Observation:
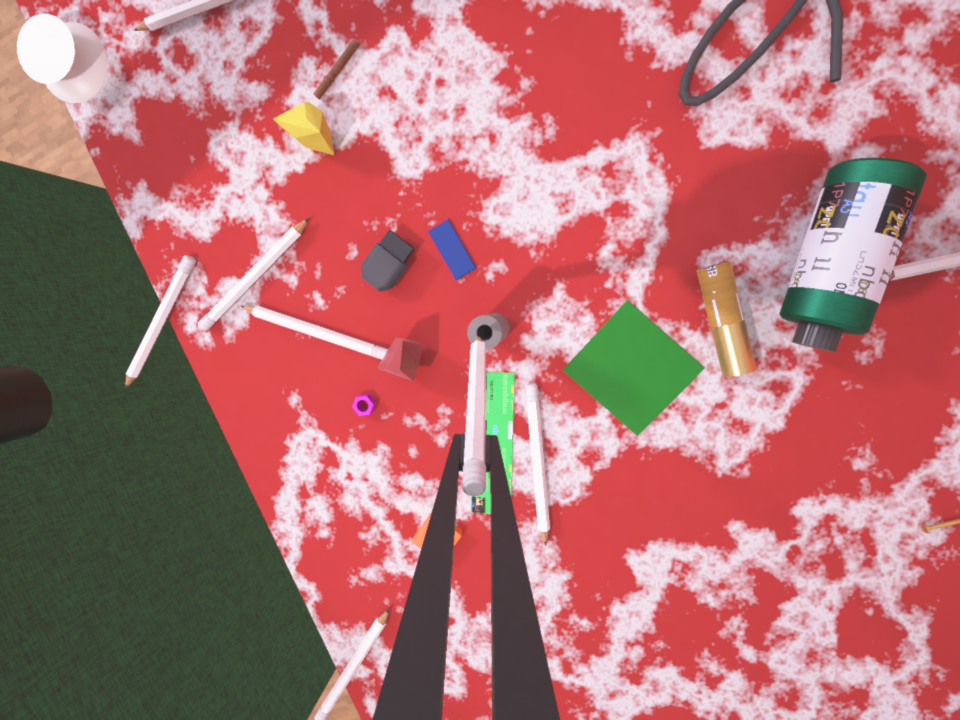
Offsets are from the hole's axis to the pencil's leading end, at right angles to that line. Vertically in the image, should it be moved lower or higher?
Higher
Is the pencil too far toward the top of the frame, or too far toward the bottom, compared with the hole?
Too far toward the bottom
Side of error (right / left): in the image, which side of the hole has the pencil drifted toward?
Left
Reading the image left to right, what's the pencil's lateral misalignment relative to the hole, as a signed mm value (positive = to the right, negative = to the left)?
-1.9 mm
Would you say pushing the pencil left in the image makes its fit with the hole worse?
Yes
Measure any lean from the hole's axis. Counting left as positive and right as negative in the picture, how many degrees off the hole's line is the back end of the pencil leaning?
-6°
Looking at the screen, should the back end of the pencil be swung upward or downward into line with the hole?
upward
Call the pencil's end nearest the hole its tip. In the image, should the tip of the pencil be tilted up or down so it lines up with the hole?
down
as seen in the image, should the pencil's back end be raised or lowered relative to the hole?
it should be raised.
